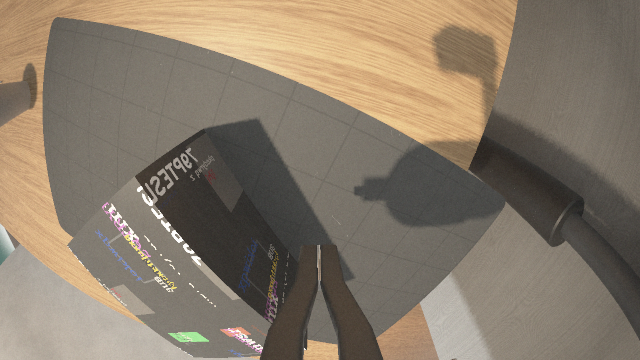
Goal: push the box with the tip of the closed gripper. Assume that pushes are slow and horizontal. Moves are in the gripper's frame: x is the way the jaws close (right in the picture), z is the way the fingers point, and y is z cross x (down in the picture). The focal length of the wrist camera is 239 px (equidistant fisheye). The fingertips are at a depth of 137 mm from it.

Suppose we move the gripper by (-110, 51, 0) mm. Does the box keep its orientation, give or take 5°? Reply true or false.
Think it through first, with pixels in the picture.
The push goes from (318, 250) to (185, 289).
In the picture, it goes mostly left.
The center of mass is at (188, 270). Projected to the push's height, it's at (178, 291).
The push's line passes through the center of mass.
Pushing left, through the center of mass, slides it with almost no turn.
Answer: true
